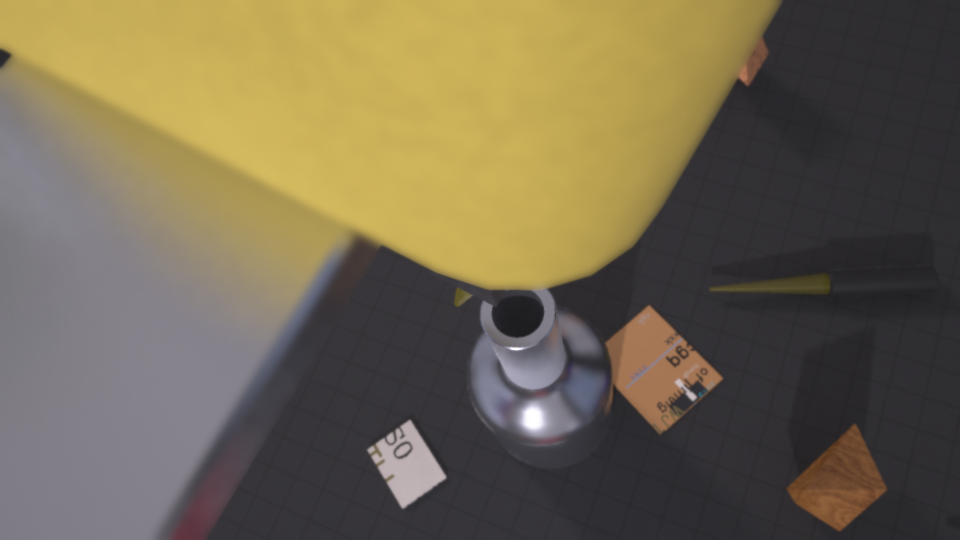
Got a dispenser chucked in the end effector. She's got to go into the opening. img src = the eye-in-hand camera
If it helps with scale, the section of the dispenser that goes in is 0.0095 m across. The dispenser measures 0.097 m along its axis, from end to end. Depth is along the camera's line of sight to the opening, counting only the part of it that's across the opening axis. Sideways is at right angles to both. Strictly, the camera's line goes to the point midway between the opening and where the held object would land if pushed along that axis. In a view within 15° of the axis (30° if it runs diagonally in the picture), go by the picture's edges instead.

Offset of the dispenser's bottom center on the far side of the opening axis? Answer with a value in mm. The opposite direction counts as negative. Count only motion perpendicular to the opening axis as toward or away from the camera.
+8

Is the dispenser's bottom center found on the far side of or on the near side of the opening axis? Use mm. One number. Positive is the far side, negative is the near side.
+8

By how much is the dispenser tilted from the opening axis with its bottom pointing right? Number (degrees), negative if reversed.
-12

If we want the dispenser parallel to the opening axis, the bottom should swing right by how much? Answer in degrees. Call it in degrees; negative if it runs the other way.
+12

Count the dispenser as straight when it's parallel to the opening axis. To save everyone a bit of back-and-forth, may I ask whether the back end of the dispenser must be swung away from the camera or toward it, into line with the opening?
Away

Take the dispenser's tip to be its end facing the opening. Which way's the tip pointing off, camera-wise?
Away from the camera.
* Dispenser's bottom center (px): (457, 303)
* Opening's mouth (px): (517, 312)
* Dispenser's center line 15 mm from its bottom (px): (463, 293)
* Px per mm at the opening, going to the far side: 3.2
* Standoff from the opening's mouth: 6 mm
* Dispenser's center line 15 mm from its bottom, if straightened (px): (447, 285)
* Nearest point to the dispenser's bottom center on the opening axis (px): (515, 306)
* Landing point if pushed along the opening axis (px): (460, 309)
